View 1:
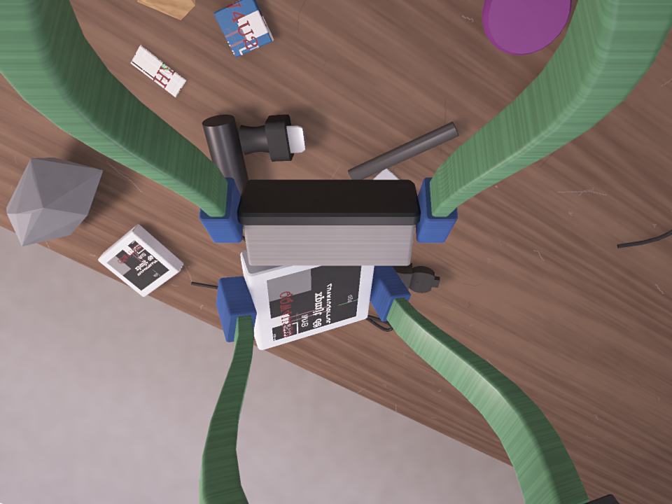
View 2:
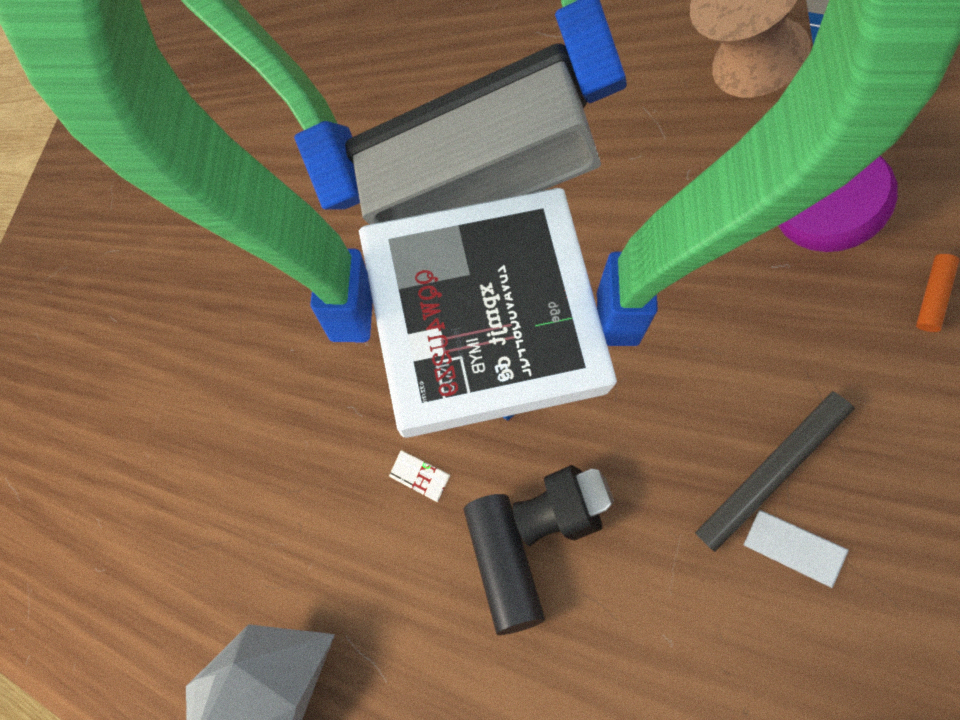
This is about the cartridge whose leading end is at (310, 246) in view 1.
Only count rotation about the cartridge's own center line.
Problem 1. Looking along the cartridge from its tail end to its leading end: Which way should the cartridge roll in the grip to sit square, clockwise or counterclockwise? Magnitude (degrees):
Counterclockwise, 2°

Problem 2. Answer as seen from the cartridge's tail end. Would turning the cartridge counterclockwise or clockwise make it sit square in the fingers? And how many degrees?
Counterclockwise, 2°

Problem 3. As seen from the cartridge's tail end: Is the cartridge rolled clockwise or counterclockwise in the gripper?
Clockwise
